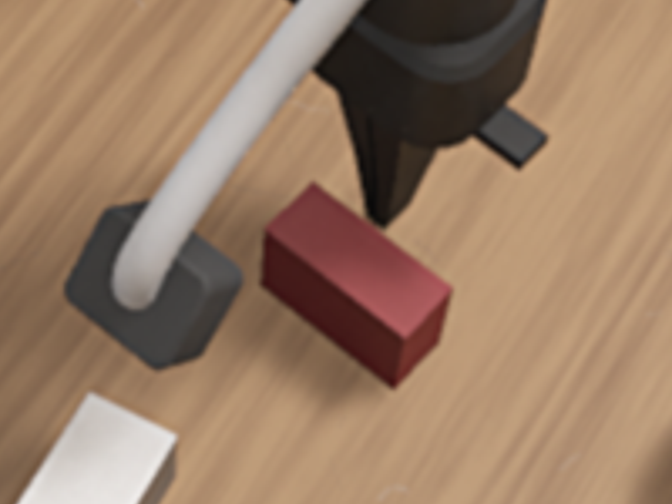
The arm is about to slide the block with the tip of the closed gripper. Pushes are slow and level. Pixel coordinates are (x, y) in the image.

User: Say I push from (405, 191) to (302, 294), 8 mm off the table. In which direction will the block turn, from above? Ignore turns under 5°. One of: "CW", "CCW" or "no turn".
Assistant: CCW
